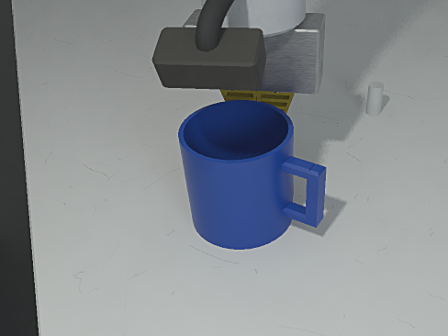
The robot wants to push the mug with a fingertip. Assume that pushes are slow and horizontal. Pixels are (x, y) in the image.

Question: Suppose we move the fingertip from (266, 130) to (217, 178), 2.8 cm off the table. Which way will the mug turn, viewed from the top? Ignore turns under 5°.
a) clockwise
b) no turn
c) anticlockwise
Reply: c
